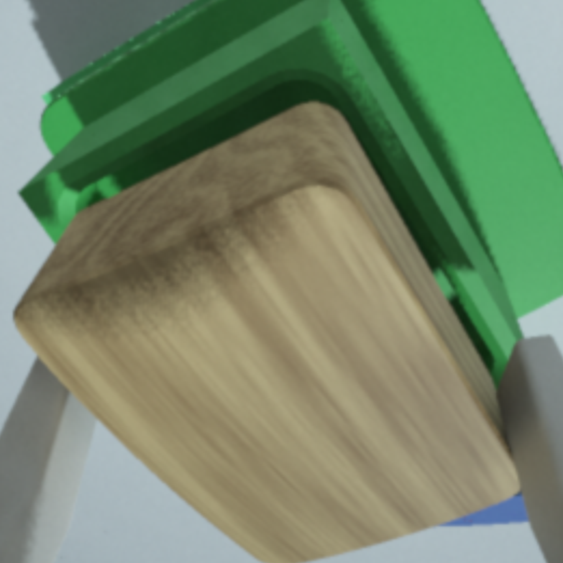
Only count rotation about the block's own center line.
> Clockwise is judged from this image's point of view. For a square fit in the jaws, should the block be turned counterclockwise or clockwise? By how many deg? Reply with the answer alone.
28.5° clockwise
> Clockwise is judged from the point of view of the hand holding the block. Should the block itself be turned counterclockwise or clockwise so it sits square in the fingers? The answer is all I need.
Clockwise
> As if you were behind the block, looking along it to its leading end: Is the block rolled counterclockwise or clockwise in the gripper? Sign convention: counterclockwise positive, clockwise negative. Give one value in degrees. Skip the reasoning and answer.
+28.5
